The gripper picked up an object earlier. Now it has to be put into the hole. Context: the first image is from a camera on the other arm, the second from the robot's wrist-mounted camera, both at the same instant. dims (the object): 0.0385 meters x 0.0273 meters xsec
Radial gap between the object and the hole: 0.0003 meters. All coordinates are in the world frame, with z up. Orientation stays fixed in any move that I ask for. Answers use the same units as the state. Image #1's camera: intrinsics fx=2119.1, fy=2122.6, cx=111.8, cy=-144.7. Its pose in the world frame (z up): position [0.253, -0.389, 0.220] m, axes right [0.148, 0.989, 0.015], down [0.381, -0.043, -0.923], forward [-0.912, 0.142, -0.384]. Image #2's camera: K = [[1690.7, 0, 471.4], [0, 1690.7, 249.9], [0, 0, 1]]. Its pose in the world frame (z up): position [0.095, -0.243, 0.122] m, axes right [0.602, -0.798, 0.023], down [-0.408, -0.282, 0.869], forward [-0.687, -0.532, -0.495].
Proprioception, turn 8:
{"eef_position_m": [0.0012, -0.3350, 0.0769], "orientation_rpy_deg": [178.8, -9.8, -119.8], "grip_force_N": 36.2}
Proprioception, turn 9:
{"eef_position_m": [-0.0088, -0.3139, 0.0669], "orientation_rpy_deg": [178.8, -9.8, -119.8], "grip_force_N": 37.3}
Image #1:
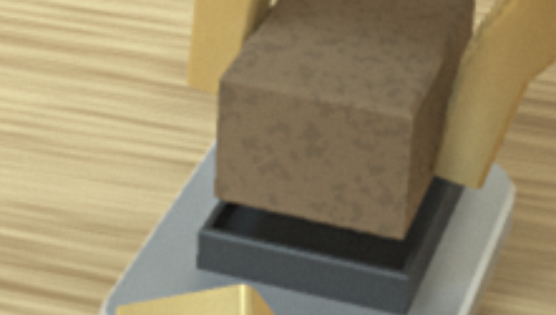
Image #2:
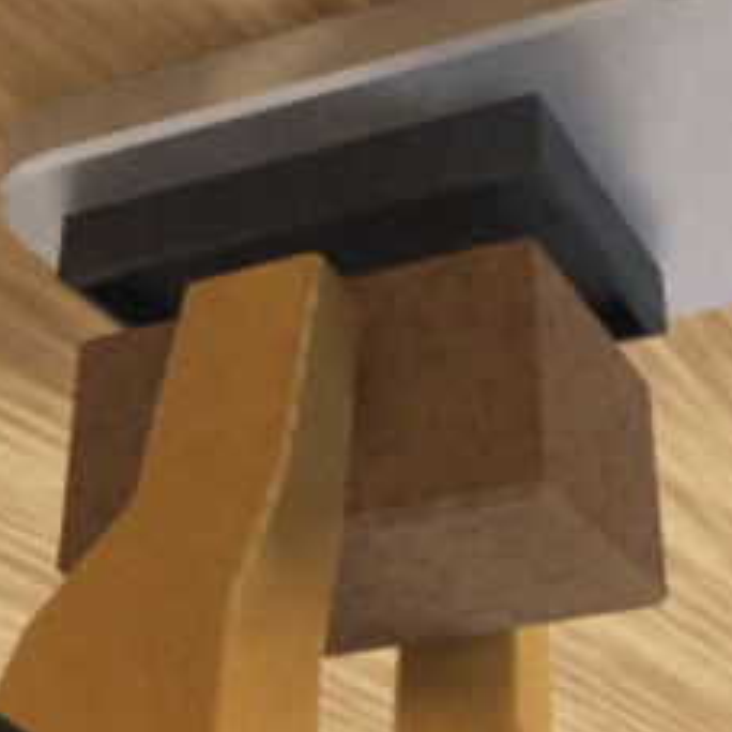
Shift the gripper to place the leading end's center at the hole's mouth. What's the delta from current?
[-0.0001, 0.0000, -0.0042]
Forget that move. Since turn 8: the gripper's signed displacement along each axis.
[-0.0100, 0.0211, -0.0100]
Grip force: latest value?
37.3 N
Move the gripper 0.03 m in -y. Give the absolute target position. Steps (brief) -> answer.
Now at [-0.0088, -0.3139, 0.0669]
Move by [0.0000, -0.0300, 0.0000]
x: -0.0088 + 0.0000 = -0.0088
y: -0.3139 - 0.0300 = -0.3439
z: 0.0669 + 0.0000 = 0.0669
Answer: [-0.0088, -0.3439, 0.0669]
